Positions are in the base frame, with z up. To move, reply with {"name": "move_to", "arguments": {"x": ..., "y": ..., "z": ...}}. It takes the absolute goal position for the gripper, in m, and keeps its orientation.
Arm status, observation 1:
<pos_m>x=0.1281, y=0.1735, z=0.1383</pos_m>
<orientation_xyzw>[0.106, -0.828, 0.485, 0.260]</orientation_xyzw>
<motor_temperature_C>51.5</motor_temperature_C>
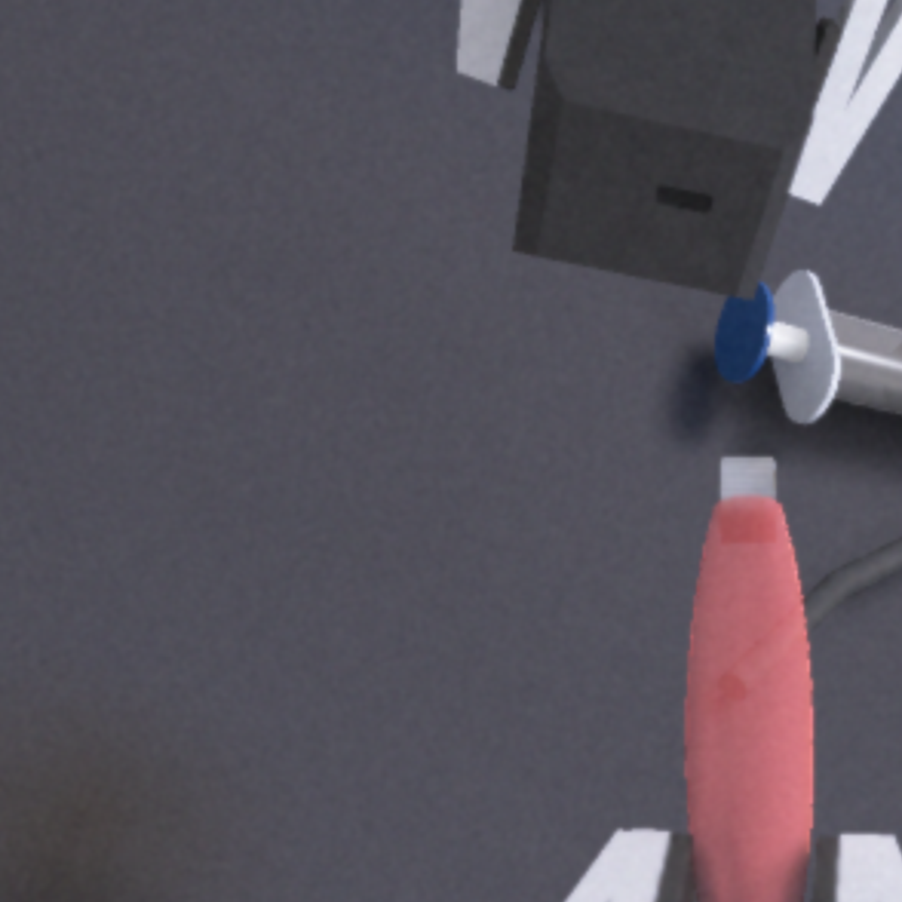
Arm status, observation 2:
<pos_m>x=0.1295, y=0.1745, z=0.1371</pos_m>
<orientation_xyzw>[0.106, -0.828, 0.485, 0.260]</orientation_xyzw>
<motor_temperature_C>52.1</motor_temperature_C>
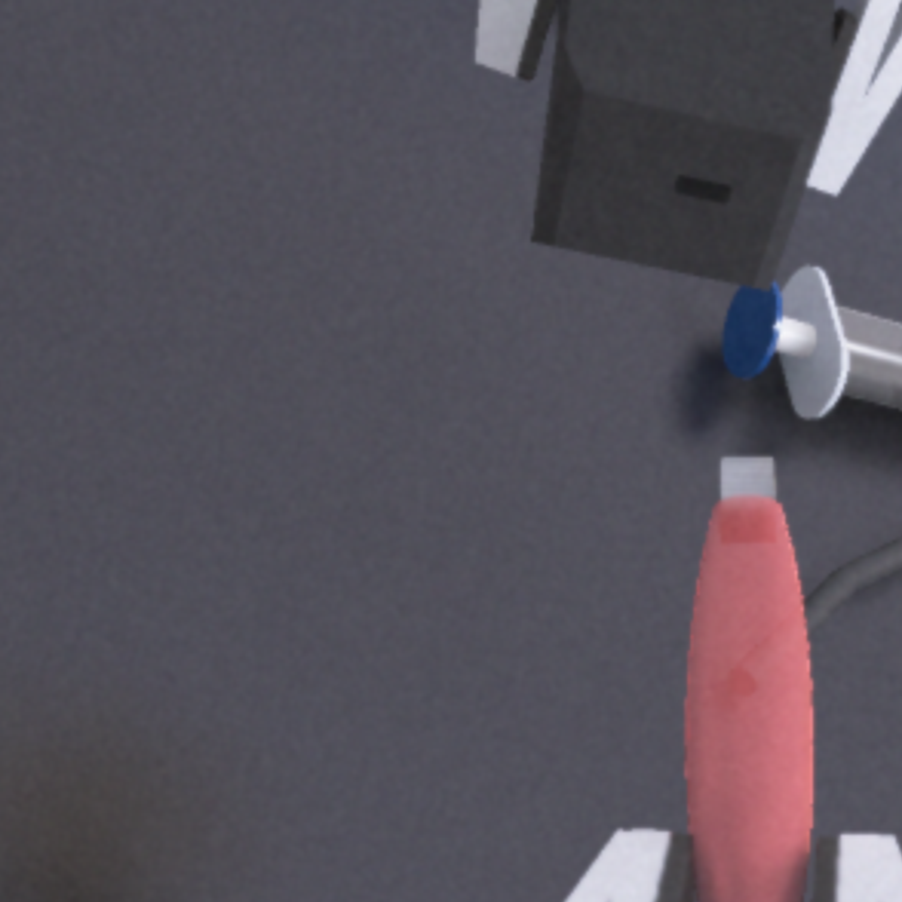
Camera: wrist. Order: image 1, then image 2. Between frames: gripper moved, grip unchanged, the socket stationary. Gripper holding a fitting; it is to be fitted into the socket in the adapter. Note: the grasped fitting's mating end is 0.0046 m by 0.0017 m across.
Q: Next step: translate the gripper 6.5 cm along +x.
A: {"name": "move_to", "arguments": {"x": 0.1945, "y": 0.1745, "z": 0.1371}}
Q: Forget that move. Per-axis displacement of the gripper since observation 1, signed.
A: x=0.0014, y=0.0010, z=-0.0012
